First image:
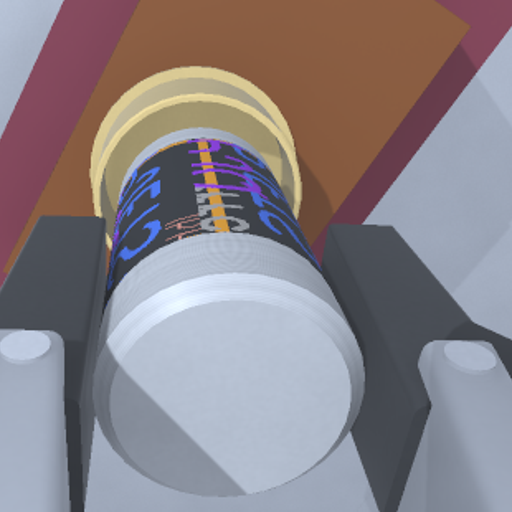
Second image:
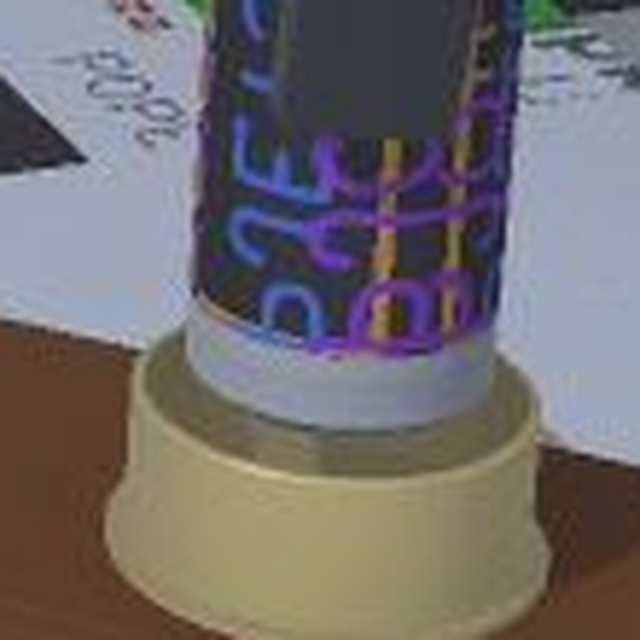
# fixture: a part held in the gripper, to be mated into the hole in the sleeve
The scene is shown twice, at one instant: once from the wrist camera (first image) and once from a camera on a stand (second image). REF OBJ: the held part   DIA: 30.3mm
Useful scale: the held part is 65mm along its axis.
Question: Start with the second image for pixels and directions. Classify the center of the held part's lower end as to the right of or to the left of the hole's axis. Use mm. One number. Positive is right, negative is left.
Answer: 0
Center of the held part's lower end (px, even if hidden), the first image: (197, 204)
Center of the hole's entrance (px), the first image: (197, 201)
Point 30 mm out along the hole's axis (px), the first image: (207, 266)
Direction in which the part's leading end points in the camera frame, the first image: [-0.01, -0.48, 0.88]
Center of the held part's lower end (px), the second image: (337, 376)
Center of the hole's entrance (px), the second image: (335, 388)
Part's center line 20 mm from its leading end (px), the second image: (350, 196)
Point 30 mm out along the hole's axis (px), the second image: (355, 116)
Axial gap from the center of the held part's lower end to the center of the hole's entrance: 1 mm
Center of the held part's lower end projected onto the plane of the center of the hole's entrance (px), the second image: (336, 388)
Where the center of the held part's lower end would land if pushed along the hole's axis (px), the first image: (197, 201)

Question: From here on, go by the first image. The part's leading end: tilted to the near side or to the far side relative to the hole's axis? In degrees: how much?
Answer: 0°
